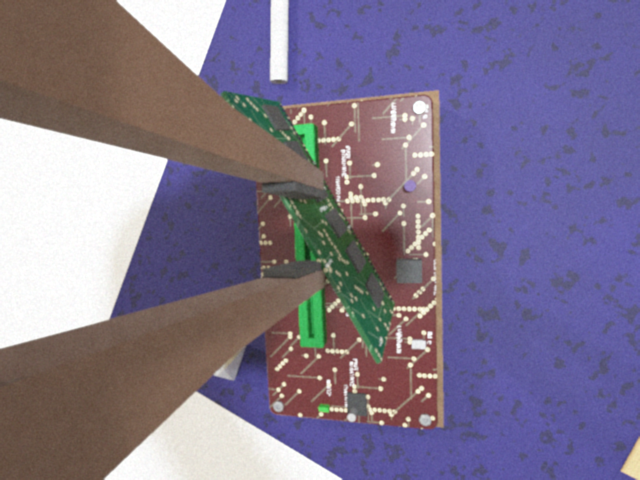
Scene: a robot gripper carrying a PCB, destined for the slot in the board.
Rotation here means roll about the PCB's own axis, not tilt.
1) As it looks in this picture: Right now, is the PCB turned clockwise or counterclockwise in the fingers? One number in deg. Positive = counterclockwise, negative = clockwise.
27
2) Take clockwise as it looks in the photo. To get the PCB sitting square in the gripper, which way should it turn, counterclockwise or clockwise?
clockwise
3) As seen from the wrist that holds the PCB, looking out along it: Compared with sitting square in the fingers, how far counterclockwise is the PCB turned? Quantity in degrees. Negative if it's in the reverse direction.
27
